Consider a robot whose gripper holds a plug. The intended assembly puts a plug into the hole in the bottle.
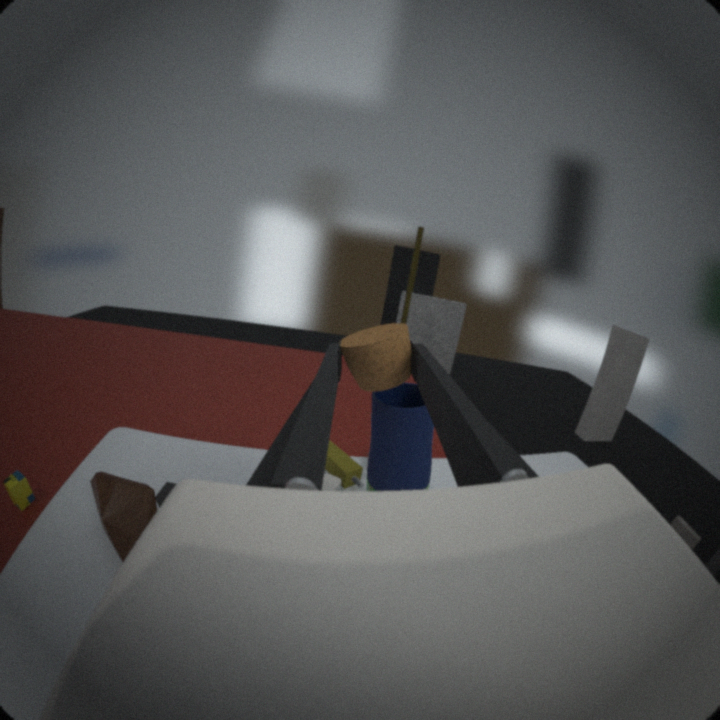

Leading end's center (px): (384, 379)
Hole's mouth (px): (404, 394)
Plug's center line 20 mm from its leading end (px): (375, 342)
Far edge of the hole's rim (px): (404, 383)
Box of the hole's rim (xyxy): [375, 383, 434, 407]
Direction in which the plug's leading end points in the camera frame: [0.26, 0.92, 0.28]
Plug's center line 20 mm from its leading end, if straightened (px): (385, 341)
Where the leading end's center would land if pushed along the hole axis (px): (384, 402)
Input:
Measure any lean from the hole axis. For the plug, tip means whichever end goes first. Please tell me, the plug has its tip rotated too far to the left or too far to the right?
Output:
Too far to the right.
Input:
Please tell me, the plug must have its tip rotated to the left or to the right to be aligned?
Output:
To the left.
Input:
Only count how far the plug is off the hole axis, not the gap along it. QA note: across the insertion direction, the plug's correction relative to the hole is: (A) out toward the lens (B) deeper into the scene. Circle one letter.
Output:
B
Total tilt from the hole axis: 15°
